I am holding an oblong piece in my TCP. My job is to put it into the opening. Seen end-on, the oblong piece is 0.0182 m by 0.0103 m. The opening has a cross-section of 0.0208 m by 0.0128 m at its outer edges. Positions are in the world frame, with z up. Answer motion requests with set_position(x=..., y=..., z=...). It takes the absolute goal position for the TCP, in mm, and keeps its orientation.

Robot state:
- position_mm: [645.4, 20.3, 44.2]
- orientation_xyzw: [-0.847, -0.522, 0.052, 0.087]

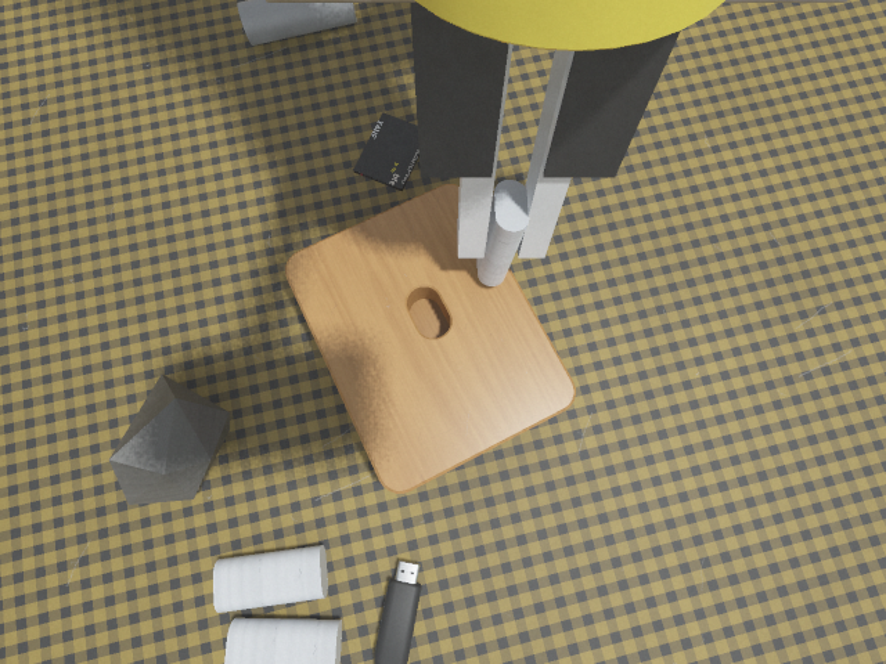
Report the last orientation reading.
[-0.847, -0.522, 0.052, 0.087]
